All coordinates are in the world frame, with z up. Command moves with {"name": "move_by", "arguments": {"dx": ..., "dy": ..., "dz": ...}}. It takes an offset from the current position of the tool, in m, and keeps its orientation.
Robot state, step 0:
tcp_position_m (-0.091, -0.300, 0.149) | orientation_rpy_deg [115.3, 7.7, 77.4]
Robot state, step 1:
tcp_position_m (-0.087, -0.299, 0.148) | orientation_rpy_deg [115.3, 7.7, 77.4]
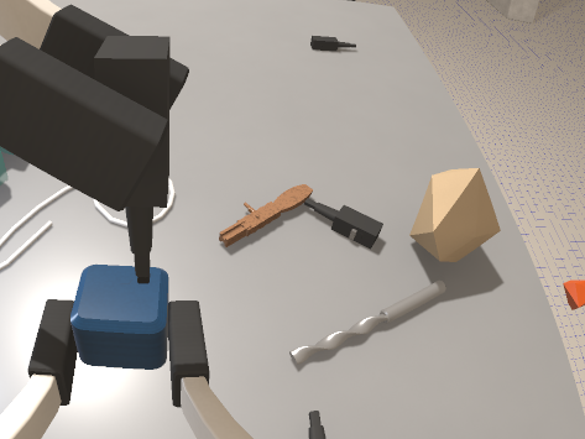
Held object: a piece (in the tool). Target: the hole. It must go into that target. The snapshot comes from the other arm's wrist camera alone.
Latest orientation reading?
[115.3, 7.7, 77.4]
